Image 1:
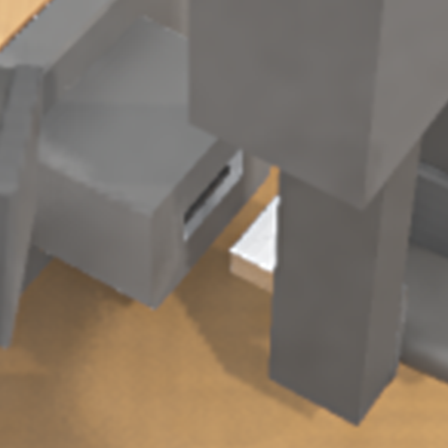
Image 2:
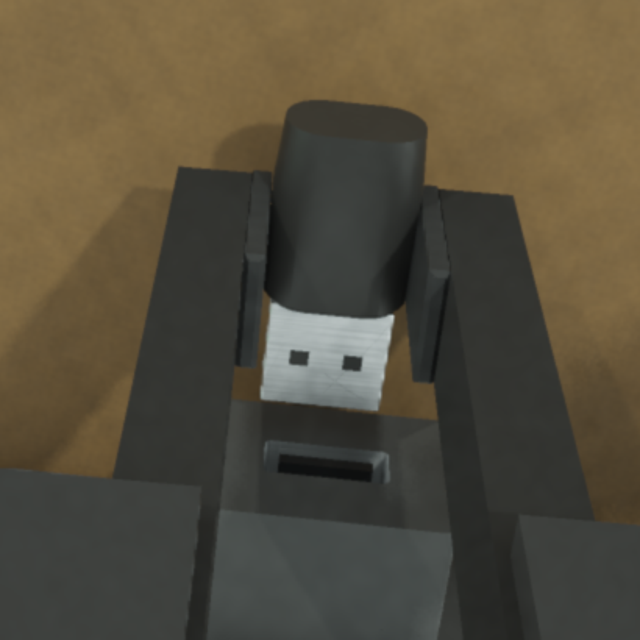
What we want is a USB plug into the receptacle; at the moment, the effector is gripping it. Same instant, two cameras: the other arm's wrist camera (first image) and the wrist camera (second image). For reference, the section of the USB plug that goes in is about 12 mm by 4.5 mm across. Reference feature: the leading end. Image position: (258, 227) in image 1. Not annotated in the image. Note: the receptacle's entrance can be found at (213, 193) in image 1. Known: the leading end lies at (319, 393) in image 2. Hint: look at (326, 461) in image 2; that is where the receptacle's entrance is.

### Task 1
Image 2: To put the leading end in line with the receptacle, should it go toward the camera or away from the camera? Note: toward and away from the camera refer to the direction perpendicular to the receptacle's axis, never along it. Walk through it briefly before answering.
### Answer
Image 2: leading end at (319, 393), receptacle at (326, 461)
Image 1: leading end at (258, 227), receptacle at (213, 193)
Let g be the gap along the axis, d the offset away from image 2's camera, and s the offset to the right in image 2
s ≈ -1.6 mm
In image 2 it looks 6.7 mm out along the axis: 0.8 g + 0.61 d = 6.7
In image 1 it looks 1.1 mm across the axis (down is positive): 0.61 d + 0.79 s = 1.1
Solving: g = 5.4 mm, d = 3.9 mm
Answer: Toward

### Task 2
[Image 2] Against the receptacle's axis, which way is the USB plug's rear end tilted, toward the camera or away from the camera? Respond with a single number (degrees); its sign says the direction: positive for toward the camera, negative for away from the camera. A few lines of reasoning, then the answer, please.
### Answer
Leading end at (319, 393)
30 mm back along its center line: (355, 130)
If it were straight, that would be at (352, 126)
The difference has a component of 3.5 px toward the camera
At about 4.52 px/mm, that's 3.5 / 4.52 = 0.8 mm
Its rear end leans asin(0.8 / 30) = 2° that way, so its leading end points away from the camera
Answer: 2

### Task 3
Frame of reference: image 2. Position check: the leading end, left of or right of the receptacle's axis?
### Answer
Left

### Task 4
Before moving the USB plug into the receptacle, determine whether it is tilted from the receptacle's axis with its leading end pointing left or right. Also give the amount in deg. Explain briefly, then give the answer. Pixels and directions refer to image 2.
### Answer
Leading end at (319, 393)
30 mm back along its center line: (355, 130)
If it were straight, that would be at (352, 126)
The difference has a component of 3.7 px right
At about 10.92 px/mm, that's 3.7 / 10.92 = 0.3 mm
Its rear end leans asin(0.3 / 30) = 1° that way, so its leading end points left
Answer: 1° left
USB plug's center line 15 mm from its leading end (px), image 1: (368, 282)
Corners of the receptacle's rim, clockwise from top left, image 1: (243, 145), (242, 174), (183, 242), (183, 214)
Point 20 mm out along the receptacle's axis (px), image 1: (360, 268)
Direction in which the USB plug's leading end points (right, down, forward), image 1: [-0.82, -0.41, 0.41]
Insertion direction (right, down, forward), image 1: [-0.82, -0.42, 0.39]
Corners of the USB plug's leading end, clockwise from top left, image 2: (261, 374), (377, 386), (378, 412), (259, 401)
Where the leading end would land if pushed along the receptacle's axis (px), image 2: (314, 437)
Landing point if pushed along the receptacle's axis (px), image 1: (219, 207)

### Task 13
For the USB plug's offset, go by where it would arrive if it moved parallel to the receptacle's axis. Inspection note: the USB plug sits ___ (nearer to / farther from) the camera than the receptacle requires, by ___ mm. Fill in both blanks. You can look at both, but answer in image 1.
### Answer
Farther from, 4.0 mm

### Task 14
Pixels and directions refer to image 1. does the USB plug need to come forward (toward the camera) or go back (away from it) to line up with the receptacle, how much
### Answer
forward, 4.0 mm

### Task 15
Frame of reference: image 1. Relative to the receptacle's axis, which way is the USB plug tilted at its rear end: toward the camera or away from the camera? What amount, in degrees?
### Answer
2° toward

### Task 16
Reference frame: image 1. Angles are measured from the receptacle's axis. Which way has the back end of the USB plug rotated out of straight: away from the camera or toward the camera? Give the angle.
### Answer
Toward the camera, 2°
